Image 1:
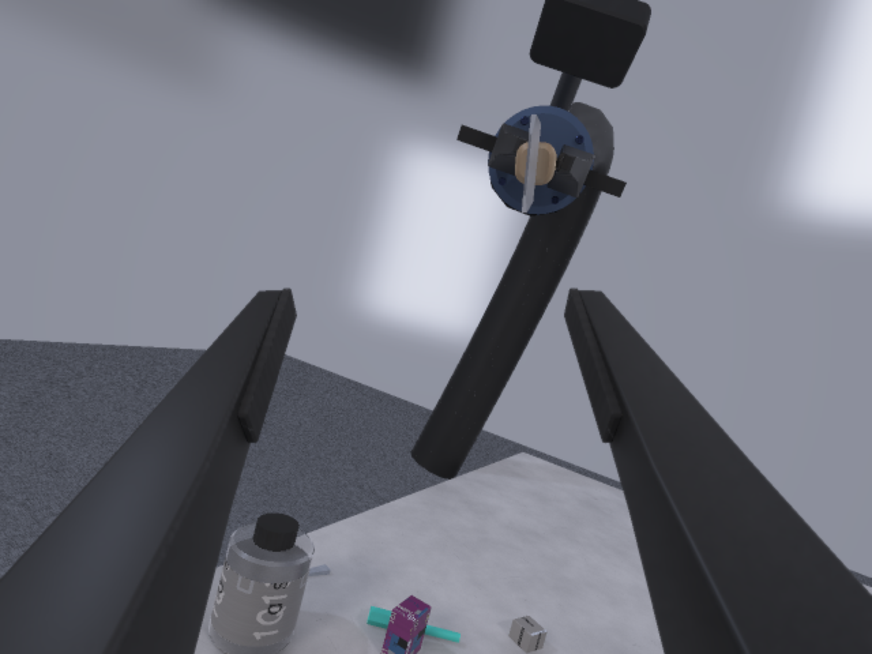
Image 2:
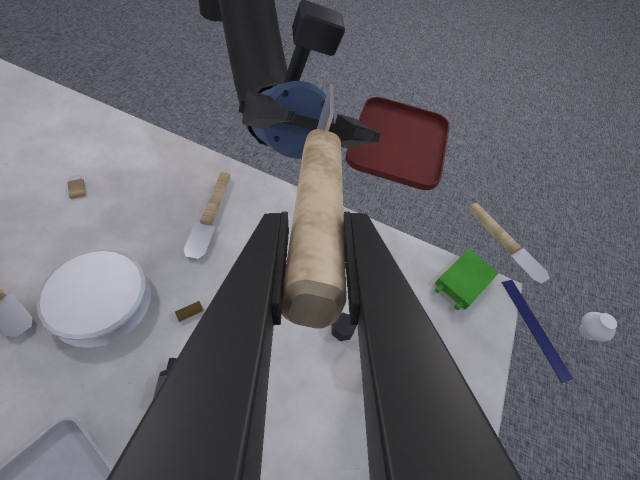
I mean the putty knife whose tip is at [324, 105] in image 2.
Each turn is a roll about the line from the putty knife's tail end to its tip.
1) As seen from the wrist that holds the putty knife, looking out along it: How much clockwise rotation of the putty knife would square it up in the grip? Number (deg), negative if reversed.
-16
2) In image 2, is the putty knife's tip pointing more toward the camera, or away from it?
away
